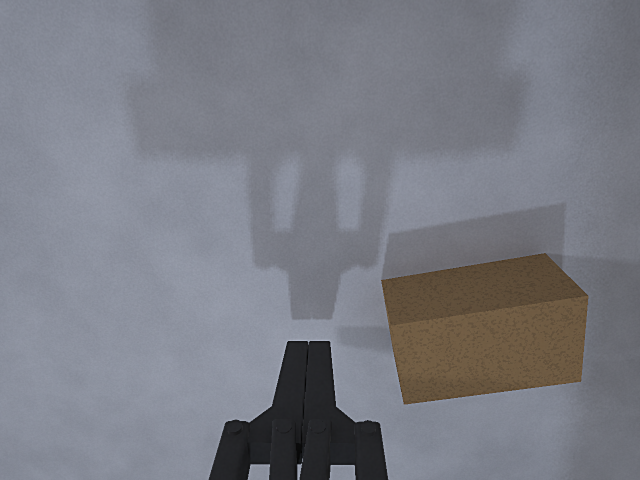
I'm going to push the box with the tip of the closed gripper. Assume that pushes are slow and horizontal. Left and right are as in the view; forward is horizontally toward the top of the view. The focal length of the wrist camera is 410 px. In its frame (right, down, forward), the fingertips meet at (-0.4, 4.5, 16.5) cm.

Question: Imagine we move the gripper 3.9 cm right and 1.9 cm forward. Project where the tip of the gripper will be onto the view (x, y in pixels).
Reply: (410, 314)

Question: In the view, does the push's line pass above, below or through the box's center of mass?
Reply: Above it

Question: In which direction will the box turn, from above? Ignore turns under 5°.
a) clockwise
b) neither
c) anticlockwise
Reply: a
